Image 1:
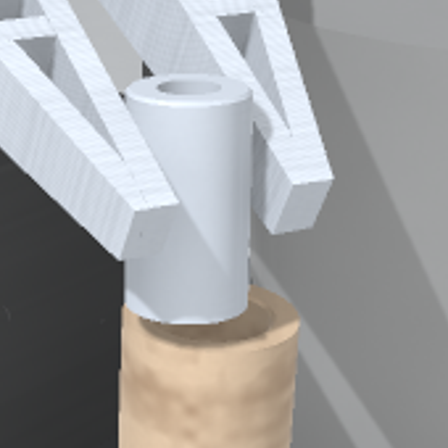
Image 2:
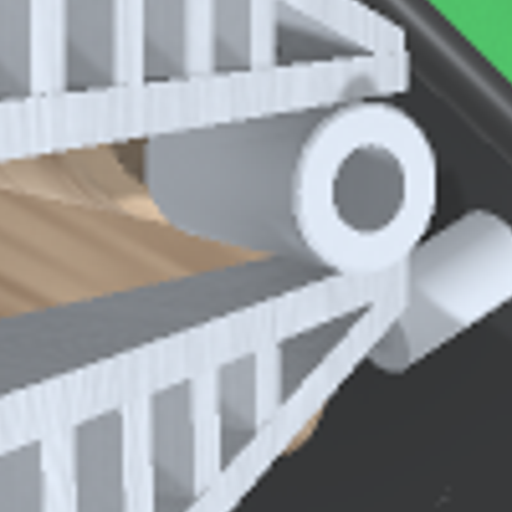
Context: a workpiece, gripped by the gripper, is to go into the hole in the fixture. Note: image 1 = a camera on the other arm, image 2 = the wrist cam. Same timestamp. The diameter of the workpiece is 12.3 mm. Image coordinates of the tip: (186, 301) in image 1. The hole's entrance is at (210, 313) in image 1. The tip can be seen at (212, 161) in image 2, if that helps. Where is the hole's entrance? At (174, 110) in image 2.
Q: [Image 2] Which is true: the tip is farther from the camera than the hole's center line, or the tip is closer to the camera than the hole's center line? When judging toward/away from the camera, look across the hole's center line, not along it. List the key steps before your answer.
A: Image 2: tip at (212, 161), hole at (174, 110)
Image 1: tip at (186, 301), hole at (210, 313)
Let g be the gap along the axis, d the offset away from image 2's camera, and s the offset downward in image 2
s ≈ 3.6 mm
In image 2 it looks 3.5 mm out along the axis: 0.54 g + 0.84 d - 0.02 s = 3.5
In image 1 it looks 1.1 mm out along the axis: 0.91 g - 0.39 d - 0.16 s = 1.1
Solving: g = 2.9 mm, d = 2.4 mm
Final answer: Farther
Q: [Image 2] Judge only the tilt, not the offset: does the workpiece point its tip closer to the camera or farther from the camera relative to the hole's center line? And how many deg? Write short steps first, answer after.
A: Tip at (212, 161)
20 mm back along its center line: (352, 185)
If it were straight, that would be at (366, 184)
The difference has a component of 13.4 px closer to the camera
At about 10.98 px/mm, that's 13.4 / 10.98 = 1.2 mm
Its back end leans asin(1.2 / 20) = 3° that way, so its tip points farther from the camera
Final answer: 3° farther
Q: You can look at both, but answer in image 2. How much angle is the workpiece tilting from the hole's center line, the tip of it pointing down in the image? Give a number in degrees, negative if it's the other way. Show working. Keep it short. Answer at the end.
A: Tip at (212, 161)
20 mm back along its center line: (352, 185)
If it were straight, that would be at (366, 184)
The difference has a component of 3.0 px down in the image
At about 13.93 px/mm, that's 3.0 / 13.93 = 0.2 mm
Its back end leans asin(0.2 / 20) = 1° that way, so its tip points up in the image
Final answer: -1
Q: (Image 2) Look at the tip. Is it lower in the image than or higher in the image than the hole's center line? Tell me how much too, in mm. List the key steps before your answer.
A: Tip at (212, 161), hole at (174, 110)
Gap along the axis ≈ 2.8 mm
Pushed straight in, it lands at (193, 158)
Its miss has a component of 45.1 px down in the image
Scale that way ≈ 12.41 px/mm
Offset = 45.1 / 12.41 = 3.6 mm
Final answer: 3.6 mm lower
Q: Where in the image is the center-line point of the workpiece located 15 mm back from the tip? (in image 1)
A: (187, 158)
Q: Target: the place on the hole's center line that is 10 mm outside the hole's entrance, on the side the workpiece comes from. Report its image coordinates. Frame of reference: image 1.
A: (215, 223)
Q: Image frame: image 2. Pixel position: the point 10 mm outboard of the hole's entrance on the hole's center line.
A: (244, 118)
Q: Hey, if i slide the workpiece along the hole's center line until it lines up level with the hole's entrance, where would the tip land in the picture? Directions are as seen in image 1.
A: (184, 326)
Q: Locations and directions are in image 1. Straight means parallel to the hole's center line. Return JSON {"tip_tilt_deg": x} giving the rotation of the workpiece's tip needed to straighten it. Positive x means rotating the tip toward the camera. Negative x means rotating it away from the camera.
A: {"tip_tilt_deg": -3}
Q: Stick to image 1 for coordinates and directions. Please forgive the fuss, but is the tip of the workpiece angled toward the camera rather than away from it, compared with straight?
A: Yes
